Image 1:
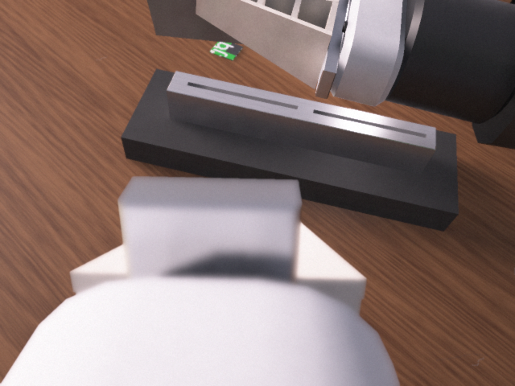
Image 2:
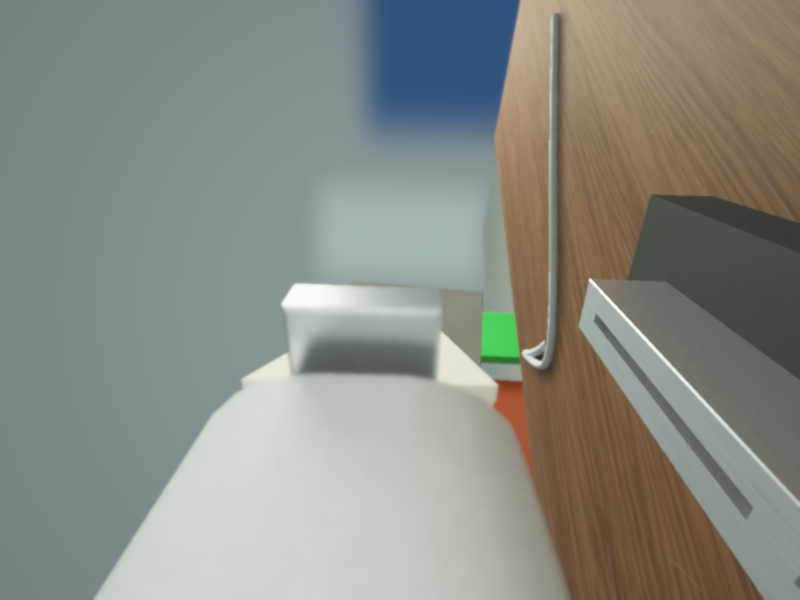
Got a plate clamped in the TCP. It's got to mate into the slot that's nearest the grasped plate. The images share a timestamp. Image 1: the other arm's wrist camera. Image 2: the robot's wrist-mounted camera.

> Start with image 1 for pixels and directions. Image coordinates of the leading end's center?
(216, 40)
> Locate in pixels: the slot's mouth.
(242, 95)
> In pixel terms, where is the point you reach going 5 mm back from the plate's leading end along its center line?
(215, 32)
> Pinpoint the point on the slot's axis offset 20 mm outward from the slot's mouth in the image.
(244, 70)
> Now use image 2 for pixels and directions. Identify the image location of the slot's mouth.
(647, 384)
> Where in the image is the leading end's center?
(481, 345)
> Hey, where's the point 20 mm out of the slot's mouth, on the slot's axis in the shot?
(562, 379)
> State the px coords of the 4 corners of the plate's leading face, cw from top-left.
(483, 292), (479, 425), (477, 435), (482, 299)
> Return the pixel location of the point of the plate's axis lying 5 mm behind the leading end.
(463, 343)
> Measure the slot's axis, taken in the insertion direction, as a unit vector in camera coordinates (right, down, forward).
[1.00, 0.04, -0.04]
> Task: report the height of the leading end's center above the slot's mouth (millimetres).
37.8 mm
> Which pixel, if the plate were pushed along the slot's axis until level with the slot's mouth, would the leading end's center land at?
(618, 351)
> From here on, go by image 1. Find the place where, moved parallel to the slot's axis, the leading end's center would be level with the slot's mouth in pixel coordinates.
(216, 91)
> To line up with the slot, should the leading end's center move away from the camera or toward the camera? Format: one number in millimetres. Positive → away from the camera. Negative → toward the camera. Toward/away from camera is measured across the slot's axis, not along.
-2.5
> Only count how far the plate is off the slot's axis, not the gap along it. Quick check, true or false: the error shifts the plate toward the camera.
False
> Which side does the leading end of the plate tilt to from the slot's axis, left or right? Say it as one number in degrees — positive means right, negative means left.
7
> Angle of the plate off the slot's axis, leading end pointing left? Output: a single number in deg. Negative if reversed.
-7
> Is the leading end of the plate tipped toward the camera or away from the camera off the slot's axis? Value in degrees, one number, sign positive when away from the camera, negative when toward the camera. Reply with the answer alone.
-1
